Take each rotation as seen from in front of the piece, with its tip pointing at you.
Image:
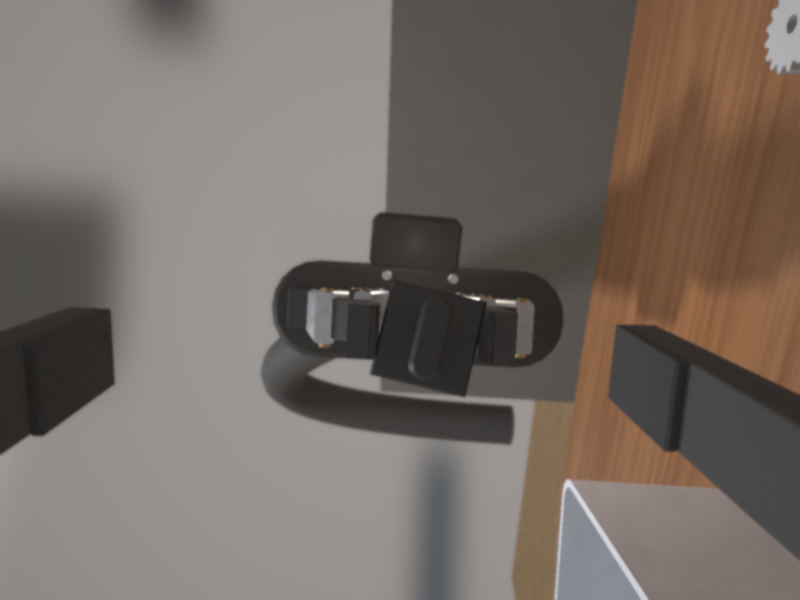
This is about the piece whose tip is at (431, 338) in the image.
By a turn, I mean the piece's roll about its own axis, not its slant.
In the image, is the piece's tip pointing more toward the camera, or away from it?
toward
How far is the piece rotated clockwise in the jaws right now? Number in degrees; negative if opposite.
10.4
